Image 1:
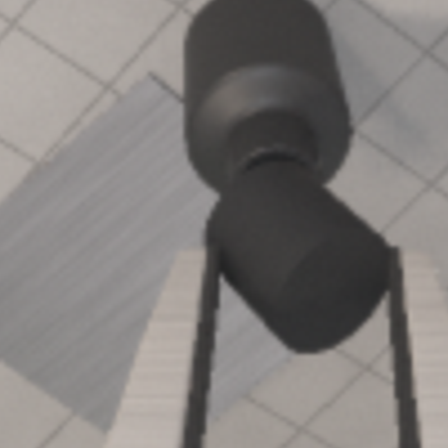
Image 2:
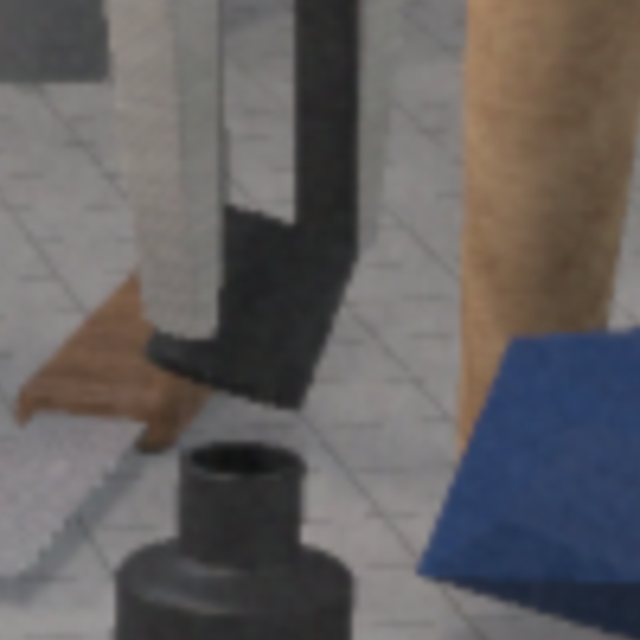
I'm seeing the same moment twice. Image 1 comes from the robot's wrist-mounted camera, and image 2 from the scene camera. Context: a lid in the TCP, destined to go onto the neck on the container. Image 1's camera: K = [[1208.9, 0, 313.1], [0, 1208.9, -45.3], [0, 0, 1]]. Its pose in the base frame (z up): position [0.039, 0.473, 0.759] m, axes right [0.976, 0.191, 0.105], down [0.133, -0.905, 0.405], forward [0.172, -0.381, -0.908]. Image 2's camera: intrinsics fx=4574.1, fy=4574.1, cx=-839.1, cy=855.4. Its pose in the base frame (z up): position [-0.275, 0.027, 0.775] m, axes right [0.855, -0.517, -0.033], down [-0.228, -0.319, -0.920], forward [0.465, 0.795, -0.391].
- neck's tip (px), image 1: [276, 187]
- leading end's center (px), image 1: [260, 218]
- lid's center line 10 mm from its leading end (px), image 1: [301, 258]
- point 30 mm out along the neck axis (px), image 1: [295, 332]
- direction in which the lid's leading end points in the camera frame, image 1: [-0.56, -0.36, 0.75]
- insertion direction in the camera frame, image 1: [-0.11, -0.40, 0.91]
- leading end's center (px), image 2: [221, 384]
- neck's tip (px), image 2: [242, 459]
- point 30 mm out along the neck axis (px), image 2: [259, 191]
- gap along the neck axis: 0.89 cm
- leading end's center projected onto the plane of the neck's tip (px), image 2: [216, 462]
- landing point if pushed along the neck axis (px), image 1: [256, 180]

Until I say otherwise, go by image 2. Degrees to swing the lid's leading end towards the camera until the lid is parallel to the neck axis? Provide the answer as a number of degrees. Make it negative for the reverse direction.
-23

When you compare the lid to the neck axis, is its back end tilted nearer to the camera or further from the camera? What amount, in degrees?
23° further

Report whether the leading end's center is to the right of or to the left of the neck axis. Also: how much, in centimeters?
0.28 cm left

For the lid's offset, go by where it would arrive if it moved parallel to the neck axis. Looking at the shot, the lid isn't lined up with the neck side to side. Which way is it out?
Left

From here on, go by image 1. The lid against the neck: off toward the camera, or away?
toward the camera

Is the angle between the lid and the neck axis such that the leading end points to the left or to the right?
left

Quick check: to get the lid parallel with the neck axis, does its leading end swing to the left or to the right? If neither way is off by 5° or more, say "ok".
right
